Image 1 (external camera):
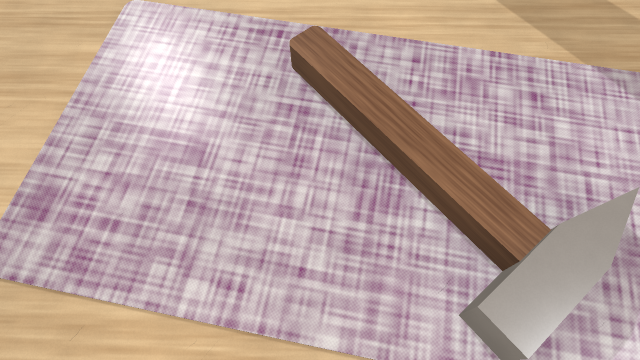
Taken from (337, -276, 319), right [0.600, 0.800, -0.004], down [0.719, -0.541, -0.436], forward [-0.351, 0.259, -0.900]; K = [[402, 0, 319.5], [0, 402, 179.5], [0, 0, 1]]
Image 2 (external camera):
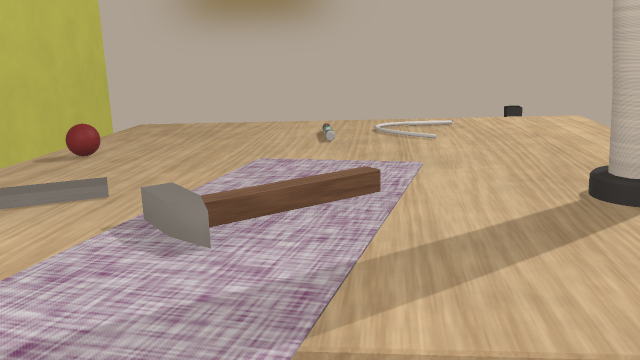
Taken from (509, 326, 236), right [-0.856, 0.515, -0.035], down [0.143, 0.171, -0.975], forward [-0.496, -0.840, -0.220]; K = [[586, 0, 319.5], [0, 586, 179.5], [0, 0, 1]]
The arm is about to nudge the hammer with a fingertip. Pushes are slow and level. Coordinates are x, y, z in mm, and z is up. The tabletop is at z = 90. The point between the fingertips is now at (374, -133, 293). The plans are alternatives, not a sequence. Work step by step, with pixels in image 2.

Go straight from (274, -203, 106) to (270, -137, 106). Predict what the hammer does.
Center of mass: (189, 209)
Path: (254, 183) to (288, 195)
Looking along the push, its line passes 88 mm left of the center of mass.
Pushing on the left turns it clockwise.
Answer: It slides, and turns clockwise by about 20° (seen from above).

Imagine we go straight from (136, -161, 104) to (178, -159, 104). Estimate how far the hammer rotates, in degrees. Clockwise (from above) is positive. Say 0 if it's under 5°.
Center of mass: (189, 209)
Path: (388, 172) to (357, 178)
Looking along the push, its line passes 2 mm left of the center of mass.
That leaves almost no lever to turn it.
Answer: 0
